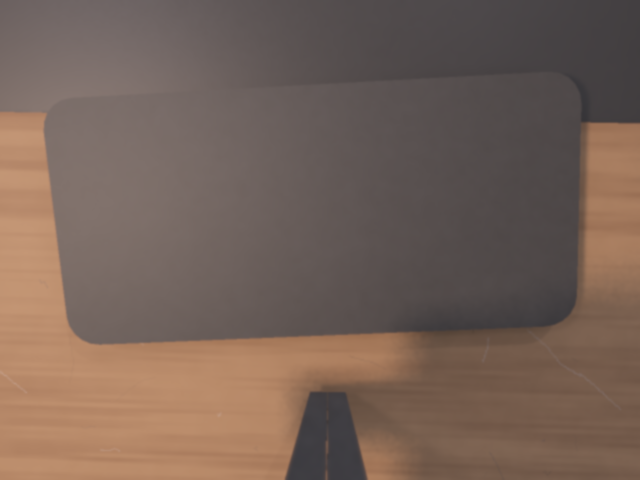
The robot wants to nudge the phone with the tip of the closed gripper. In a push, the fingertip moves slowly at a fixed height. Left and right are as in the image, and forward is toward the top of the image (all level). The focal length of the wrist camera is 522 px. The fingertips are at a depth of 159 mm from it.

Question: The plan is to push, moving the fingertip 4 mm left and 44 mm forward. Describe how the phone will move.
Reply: It slides along with almost no turn.
